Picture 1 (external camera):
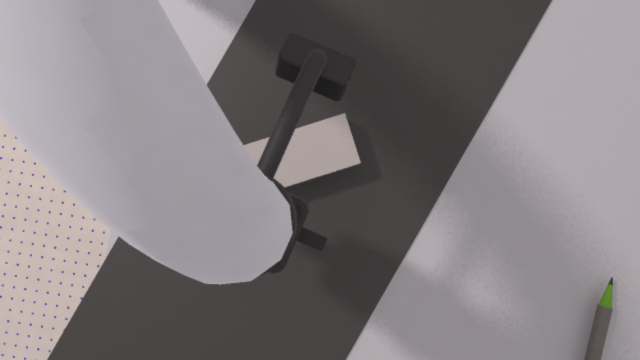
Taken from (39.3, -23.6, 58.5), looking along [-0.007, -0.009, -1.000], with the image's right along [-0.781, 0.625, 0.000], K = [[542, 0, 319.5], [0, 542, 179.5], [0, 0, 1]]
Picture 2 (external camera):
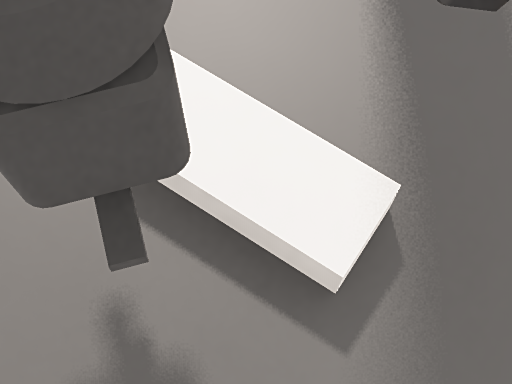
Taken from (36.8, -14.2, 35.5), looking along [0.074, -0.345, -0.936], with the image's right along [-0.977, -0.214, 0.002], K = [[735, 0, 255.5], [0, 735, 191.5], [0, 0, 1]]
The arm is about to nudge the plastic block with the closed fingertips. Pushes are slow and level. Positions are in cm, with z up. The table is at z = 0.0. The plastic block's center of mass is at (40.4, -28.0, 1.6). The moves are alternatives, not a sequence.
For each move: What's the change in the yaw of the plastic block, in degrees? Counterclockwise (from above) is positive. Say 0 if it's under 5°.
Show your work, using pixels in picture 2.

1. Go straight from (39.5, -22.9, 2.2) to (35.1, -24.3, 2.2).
Center of mass: (242, 164)
Path: (237, 262) to (336, 252)
Looking along the push, its line passes 5.2 cm right of the center of mass.
Pushing on the right turns it counterclockwise.
Answer: 14

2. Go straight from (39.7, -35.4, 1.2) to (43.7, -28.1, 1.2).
Center of mass: (242, 164)
Path: (286, 46) to (179, 152)
Looking along the push, its line passes 2.9 cm right of the center of mass.
Pushing on the right turns it counterclockwise.
Answer: 36

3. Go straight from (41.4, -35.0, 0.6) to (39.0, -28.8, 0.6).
Center of mass: (242, 164)
Path: (254, 51) to (273, 162)
Looking along the push, its line passes 1.7 cm left of the center of mass.
Pushing on the left turns it clockwise.
Answer: -19

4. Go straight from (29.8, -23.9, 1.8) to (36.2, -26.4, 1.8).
Center of mass: (242, 164)
Path: (443, 285) to (320, 210)
The line of the push goes through the center of mass.
That leaves almost no lever to turn it.
Answer: 0
